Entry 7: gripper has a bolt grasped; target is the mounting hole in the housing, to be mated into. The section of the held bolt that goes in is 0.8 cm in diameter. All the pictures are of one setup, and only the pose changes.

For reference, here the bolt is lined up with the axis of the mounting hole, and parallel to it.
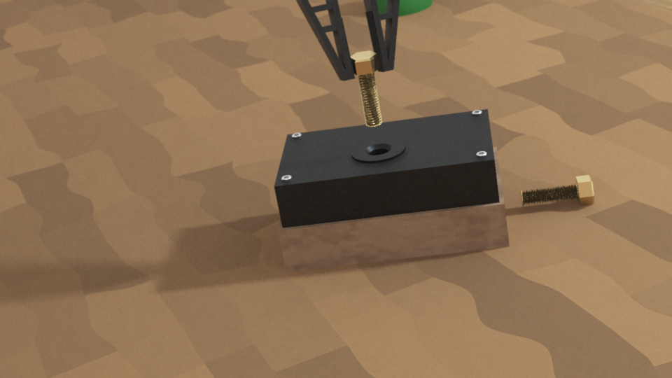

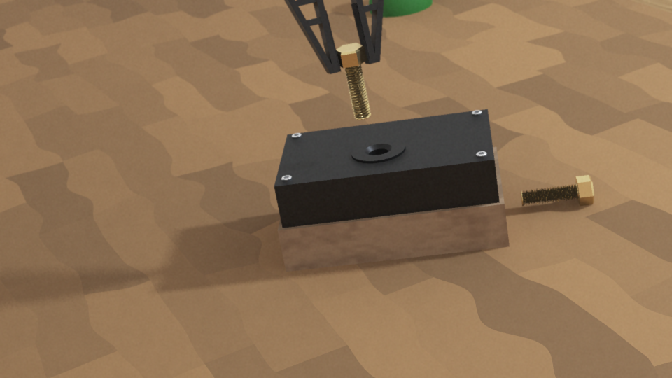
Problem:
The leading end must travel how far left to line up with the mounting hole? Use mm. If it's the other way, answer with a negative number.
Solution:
-5
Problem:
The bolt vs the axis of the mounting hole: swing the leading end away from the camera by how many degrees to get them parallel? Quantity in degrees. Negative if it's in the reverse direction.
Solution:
0
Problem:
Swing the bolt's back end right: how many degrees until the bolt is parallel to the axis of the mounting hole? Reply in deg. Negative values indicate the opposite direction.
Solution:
2
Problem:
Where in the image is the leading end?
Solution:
(362, 116)
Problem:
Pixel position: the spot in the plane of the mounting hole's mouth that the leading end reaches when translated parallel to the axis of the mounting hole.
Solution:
(368, 152)

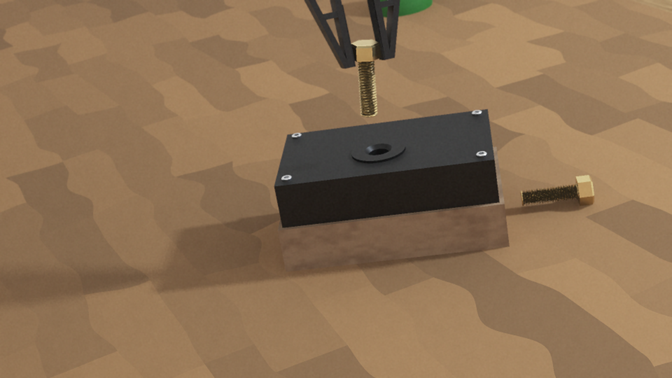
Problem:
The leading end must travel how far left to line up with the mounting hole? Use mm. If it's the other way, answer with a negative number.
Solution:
-2
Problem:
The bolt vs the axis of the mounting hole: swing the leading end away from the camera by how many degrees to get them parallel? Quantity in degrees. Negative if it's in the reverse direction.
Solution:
3
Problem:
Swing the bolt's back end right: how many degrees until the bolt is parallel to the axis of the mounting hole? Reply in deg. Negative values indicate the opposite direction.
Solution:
-6
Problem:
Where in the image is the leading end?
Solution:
(369, 114)
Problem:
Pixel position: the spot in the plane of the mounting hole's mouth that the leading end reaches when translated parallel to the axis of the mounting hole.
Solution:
(375, 153)

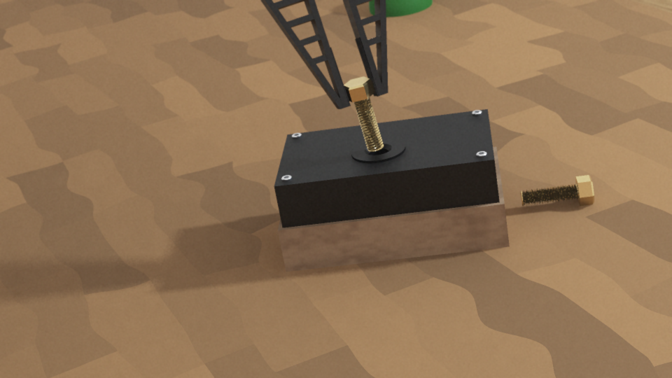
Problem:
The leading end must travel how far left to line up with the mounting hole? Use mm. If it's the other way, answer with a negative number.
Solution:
-1
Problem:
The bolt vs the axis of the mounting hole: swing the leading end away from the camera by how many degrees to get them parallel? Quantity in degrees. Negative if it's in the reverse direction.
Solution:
1
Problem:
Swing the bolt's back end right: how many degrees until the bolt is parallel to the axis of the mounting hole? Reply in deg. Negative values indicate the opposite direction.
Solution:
7
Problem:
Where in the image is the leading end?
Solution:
(375, 148)
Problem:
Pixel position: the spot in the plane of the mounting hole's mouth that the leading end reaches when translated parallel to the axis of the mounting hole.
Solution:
(376, 151)

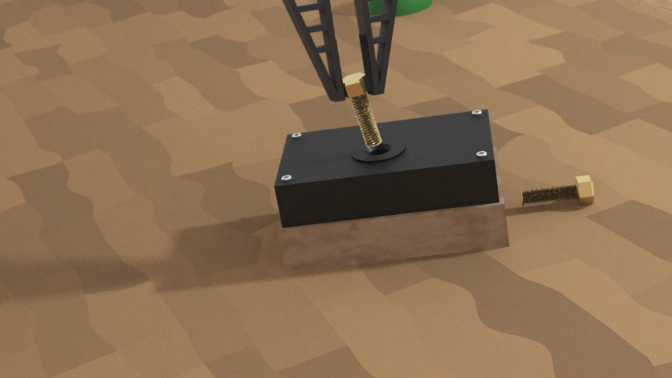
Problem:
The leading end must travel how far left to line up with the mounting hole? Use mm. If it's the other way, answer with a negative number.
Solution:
-1
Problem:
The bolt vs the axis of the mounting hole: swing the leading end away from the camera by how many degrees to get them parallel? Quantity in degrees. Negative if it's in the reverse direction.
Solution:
2
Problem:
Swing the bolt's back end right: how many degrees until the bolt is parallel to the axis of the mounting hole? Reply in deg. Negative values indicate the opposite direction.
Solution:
8
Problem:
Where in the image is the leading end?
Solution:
(374, 143)
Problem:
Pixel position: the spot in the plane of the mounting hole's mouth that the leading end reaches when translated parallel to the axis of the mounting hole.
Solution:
(375, 150)

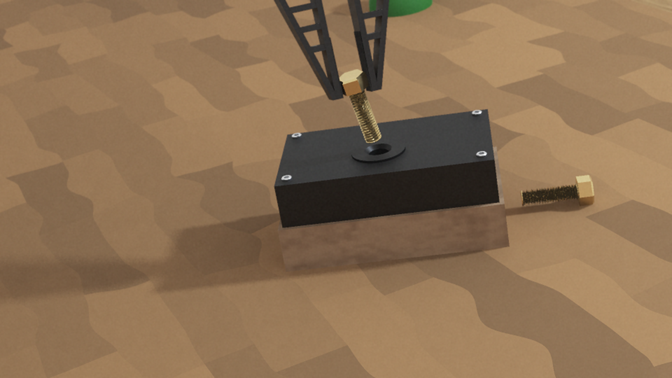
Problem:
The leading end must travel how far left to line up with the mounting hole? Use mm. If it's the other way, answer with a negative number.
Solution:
-1
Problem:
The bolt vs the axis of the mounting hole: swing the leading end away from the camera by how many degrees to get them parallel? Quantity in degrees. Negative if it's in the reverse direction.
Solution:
-2
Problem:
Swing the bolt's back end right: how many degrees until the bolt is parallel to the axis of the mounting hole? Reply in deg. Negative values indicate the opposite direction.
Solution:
10
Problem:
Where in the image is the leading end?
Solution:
(373, 139)
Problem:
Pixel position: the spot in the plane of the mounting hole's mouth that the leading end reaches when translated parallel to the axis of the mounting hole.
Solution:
(375, 148)

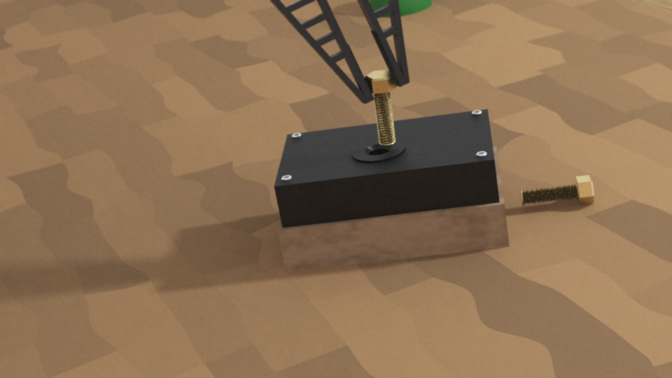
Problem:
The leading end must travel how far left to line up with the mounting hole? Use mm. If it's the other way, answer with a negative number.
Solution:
5
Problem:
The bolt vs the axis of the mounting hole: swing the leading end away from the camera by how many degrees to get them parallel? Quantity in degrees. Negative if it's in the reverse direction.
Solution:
0
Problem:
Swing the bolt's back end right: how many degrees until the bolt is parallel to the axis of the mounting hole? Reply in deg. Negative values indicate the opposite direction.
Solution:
-2
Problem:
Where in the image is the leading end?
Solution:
(387, 142)
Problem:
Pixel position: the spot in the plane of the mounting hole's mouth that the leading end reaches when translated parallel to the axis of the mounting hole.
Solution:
(388, 147)

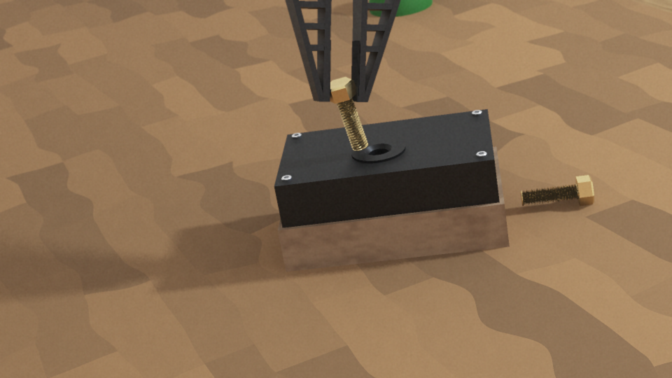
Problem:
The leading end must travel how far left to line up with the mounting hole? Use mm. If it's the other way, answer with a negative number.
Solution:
-8
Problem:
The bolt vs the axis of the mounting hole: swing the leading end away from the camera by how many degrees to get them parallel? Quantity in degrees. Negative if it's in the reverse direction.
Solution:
-1
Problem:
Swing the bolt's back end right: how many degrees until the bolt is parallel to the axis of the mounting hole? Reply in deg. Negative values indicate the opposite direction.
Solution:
9
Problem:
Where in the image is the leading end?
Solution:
(360, 147)
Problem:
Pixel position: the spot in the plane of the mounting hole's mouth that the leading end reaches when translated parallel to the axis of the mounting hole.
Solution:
(361, 151)
